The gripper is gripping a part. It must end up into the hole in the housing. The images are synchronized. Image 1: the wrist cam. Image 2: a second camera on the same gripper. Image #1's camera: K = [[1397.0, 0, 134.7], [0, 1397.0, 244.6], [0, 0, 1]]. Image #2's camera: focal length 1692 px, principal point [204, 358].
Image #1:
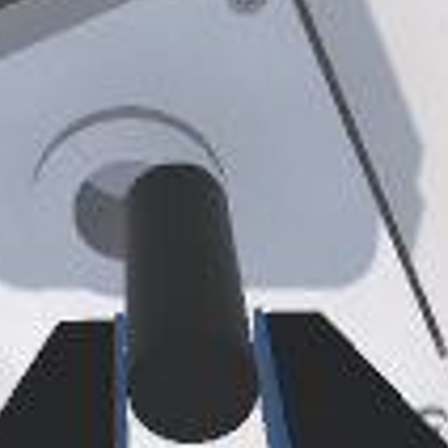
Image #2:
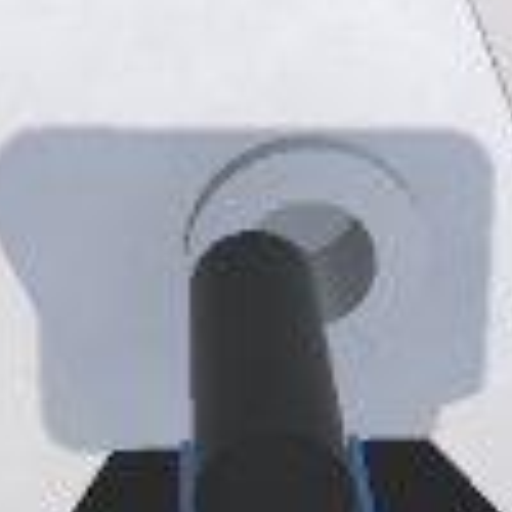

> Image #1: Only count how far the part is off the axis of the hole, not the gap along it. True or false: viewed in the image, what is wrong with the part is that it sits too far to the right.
True
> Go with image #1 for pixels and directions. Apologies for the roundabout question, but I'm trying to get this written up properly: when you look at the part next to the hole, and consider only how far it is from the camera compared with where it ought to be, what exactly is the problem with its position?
It's too close to the camera
